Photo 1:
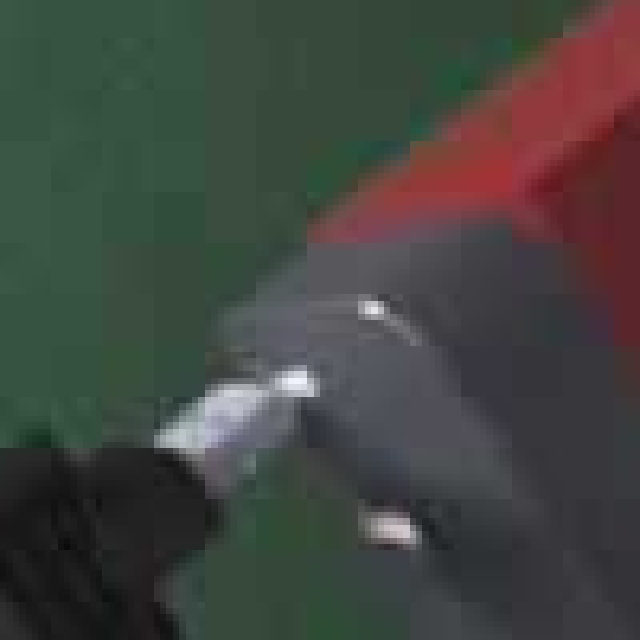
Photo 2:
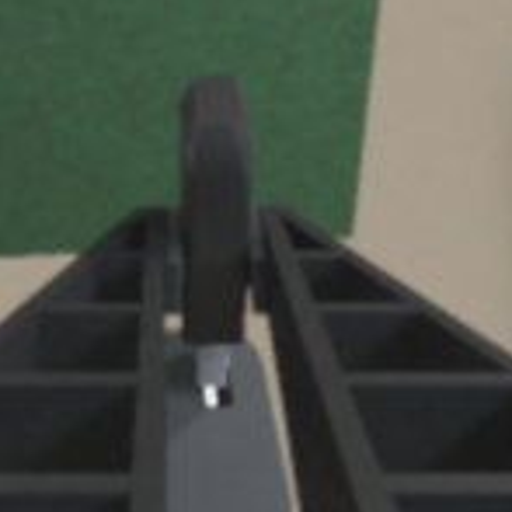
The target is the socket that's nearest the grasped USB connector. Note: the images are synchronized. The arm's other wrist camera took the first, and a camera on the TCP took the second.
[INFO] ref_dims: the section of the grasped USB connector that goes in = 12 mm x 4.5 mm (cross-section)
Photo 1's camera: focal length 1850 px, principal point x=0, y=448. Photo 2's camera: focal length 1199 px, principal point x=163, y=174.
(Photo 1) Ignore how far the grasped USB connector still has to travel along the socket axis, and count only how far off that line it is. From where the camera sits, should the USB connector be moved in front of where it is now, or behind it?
in front
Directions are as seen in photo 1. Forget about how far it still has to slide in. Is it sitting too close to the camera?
No
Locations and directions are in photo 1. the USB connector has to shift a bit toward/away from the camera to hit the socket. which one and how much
toward, 2.0 mm
